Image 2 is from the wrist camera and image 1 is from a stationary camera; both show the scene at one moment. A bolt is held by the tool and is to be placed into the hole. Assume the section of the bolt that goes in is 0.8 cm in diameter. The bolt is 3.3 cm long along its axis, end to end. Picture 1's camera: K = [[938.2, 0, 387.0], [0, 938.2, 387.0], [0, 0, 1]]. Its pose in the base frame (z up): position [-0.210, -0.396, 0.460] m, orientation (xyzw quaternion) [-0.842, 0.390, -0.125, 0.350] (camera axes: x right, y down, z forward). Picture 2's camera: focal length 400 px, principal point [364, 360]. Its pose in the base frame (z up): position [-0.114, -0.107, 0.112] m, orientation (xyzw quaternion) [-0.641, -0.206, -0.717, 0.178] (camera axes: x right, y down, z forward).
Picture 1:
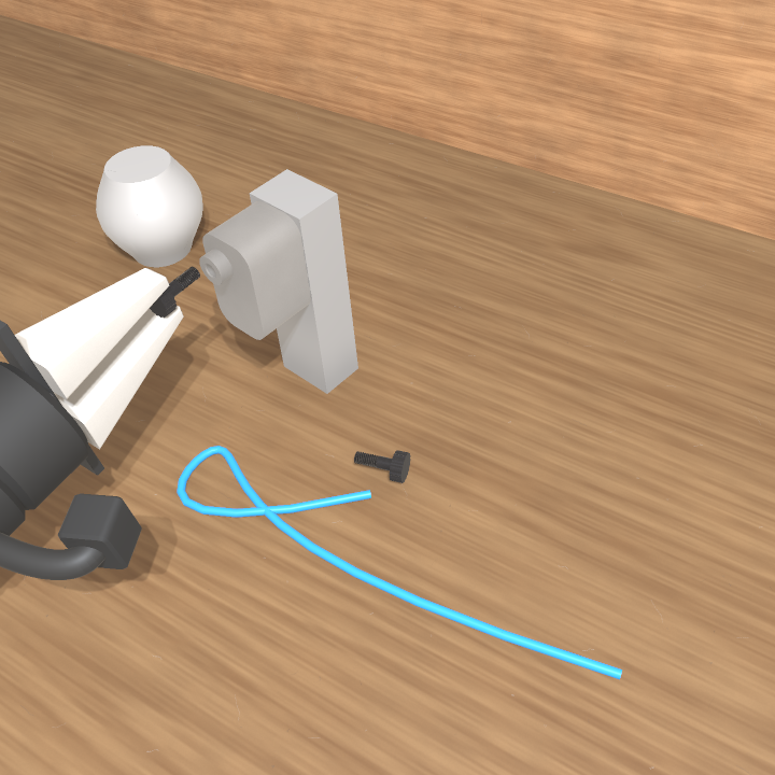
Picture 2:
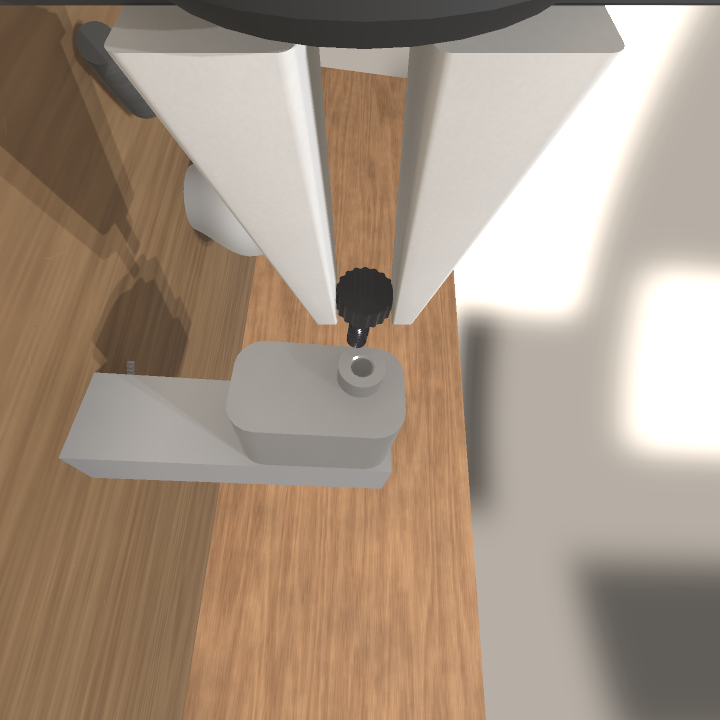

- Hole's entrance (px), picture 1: [210, 270]
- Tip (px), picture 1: [195, 271]
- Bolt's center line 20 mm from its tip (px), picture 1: [170, 291]
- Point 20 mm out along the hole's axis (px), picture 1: [183, 289]
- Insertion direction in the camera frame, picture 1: [0.67, -0.57, 0.48]
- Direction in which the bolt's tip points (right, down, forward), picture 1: [0.60, -0.61, 0.52]
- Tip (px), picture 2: [356, 339]
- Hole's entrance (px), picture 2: [362, 366]
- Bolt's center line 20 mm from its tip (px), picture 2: [361, 312]
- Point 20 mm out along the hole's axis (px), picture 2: [368, 337]
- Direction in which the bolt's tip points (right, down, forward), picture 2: [-0.11, 0.44, 0.89]
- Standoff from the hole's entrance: 4.1 mm
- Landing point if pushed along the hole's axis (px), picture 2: [355, 345]
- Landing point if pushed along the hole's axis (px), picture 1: [200, 268]
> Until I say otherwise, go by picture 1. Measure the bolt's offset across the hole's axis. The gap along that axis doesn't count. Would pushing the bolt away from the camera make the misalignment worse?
Yes
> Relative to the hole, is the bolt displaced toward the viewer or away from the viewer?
Away from the viewer
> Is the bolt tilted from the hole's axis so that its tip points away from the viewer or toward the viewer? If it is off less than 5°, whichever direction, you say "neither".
neither
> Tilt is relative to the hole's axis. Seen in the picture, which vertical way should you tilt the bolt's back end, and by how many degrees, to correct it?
Up, 4°
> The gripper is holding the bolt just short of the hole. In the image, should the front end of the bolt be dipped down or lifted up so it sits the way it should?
down
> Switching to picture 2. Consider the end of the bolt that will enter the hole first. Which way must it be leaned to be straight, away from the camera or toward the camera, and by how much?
Toward the camera, 5°
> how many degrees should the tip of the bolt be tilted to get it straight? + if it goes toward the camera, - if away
+5°
